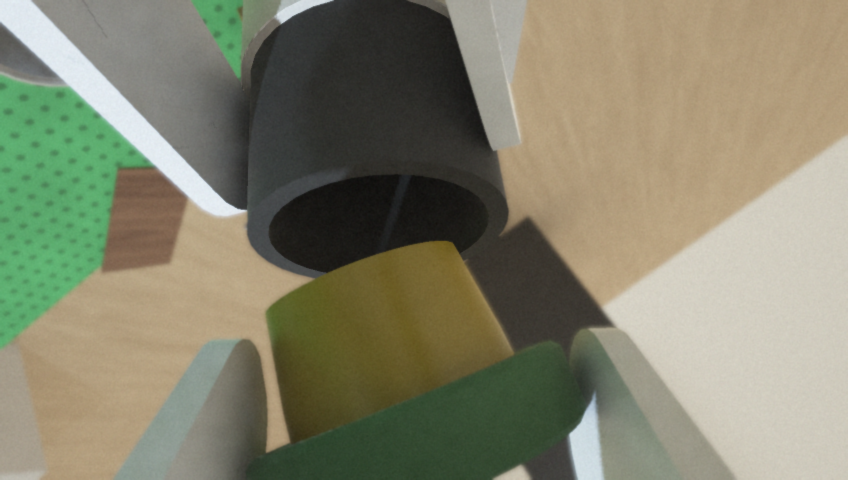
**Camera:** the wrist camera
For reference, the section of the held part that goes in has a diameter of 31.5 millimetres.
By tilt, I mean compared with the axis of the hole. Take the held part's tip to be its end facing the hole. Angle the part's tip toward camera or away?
away
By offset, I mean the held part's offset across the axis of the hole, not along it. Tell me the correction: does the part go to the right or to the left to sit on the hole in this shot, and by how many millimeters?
To the right, 3.2 millimeters
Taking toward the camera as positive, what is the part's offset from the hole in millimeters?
-1.1 mm
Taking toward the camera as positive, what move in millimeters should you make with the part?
1.1 mm
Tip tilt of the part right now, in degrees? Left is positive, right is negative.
+16°
